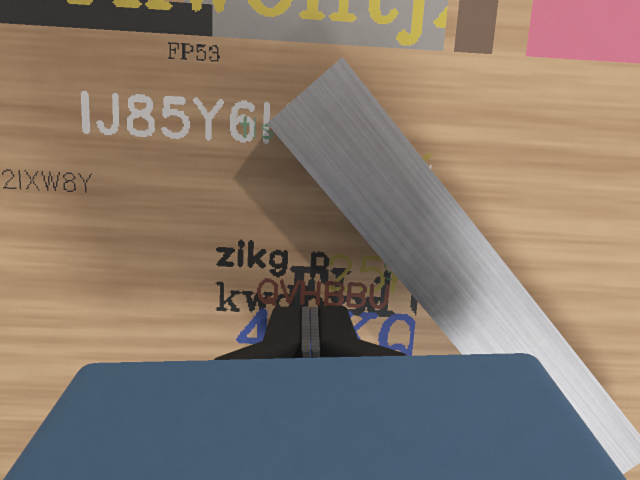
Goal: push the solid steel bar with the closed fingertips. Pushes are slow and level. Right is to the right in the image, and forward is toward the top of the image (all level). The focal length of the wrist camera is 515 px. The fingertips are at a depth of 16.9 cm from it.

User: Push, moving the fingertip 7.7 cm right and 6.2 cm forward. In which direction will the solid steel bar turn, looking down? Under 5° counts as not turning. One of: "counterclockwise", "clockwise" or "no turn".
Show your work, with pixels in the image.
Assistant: The push goes from [310, 334] to [560, 142].
In the image, it goes mostly right.
The center of mass is at [466, 290]. Projected to the push's height, it's at [462, 287].
The push's line passes above the center of mass.
Pushing right, above the center of mass, turns it clockwise.
Answer: clockwise

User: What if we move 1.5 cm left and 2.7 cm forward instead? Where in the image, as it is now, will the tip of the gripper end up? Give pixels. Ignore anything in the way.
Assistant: [261, 256]
